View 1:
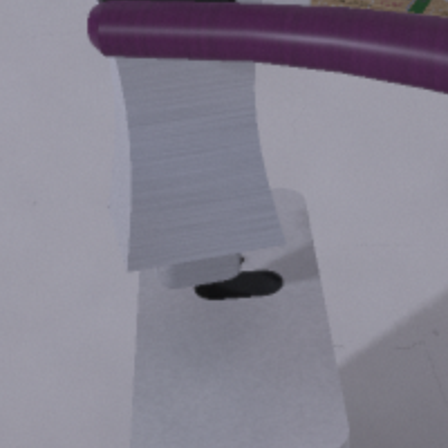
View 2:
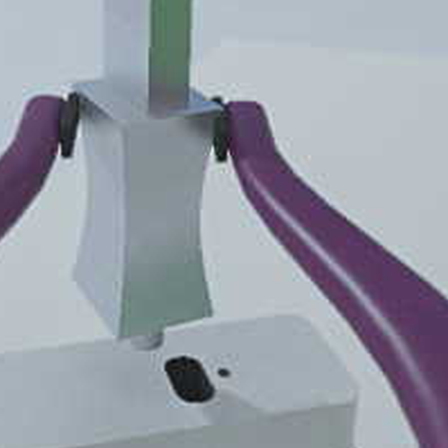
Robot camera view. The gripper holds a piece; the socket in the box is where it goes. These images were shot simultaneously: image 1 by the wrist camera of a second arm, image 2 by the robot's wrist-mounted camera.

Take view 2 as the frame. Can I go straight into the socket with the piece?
No. Turn the piece 10° clockwise, as seen from its rear end. Shift the piece 0.0089 m right and 0.0025 m closer to the camera. Then push it straight in.
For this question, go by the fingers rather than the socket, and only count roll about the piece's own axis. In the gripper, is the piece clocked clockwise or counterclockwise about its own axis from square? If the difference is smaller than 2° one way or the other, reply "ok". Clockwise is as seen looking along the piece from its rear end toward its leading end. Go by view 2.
Counterclockwise
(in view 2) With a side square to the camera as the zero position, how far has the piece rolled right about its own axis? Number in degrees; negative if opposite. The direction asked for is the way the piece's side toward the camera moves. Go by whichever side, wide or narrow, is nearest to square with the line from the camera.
+27
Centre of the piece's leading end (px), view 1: (198, 273)
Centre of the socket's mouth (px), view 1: (238, 284)
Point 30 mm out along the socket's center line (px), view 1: (223, 87)
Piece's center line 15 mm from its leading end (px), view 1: (189, 172)
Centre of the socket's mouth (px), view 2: (189, 378)
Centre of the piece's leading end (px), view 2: (139, 332)
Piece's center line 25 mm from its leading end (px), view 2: (142, 203)
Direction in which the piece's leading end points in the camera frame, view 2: [0.00, 0.96, 0.29]
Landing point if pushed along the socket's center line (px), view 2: (138, 366)
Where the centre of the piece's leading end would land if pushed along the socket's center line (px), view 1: (203, 318)
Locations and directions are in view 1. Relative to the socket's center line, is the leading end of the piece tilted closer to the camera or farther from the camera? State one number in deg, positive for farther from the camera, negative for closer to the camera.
0
